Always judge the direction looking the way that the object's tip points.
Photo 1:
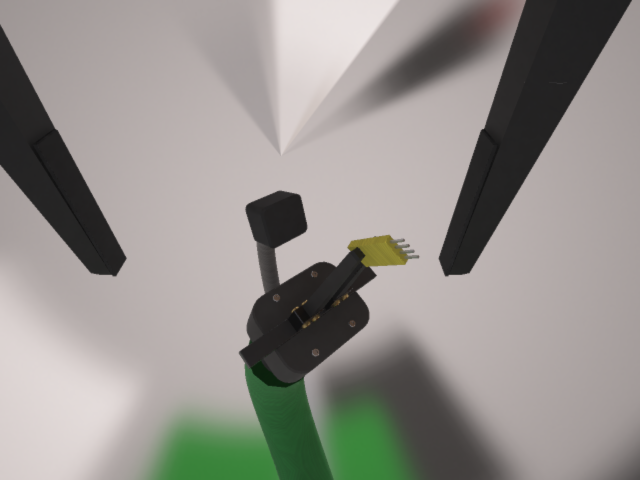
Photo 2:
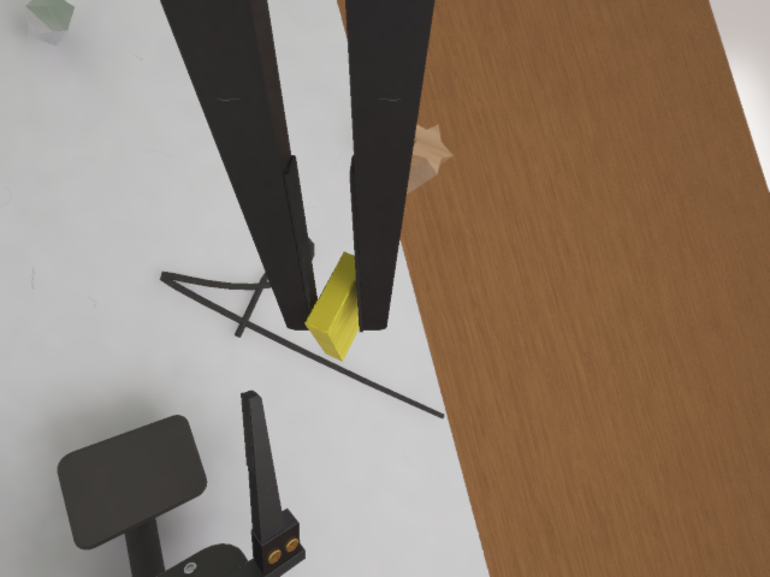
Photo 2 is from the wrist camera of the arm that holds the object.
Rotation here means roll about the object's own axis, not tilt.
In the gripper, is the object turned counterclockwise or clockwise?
clockwise
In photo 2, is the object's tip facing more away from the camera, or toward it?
away
